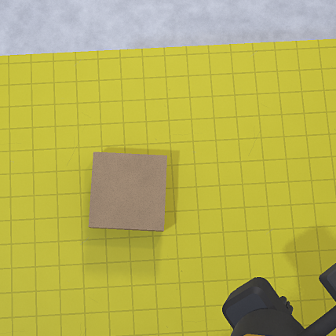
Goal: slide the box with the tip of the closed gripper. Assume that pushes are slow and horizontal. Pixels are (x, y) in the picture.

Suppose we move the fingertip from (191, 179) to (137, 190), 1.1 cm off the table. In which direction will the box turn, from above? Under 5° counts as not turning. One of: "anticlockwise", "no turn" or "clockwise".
no turn

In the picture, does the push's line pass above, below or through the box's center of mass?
Through it

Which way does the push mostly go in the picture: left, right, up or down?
left
